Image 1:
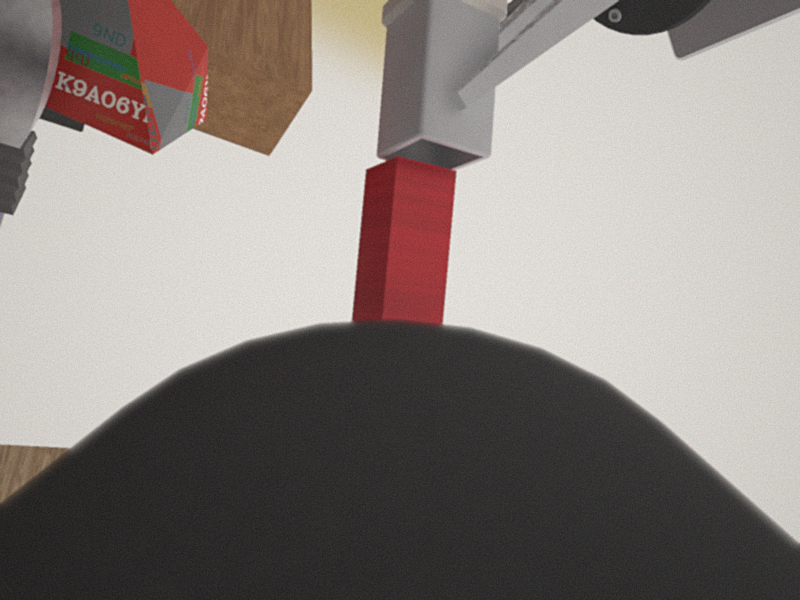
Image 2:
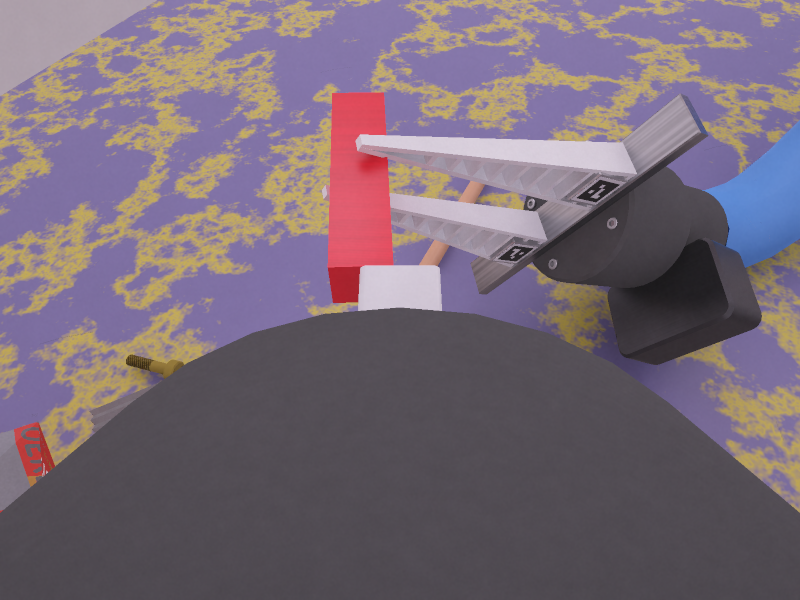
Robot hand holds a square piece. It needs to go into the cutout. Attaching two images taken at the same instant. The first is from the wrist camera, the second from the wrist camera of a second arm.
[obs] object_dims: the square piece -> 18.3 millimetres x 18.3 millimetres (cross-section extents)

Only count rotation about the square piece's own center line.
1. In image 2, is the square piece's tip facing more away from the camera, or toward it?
toward
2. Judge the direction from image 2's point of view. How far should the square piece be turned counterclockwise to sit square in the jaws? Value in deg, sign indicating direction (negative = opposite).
-29
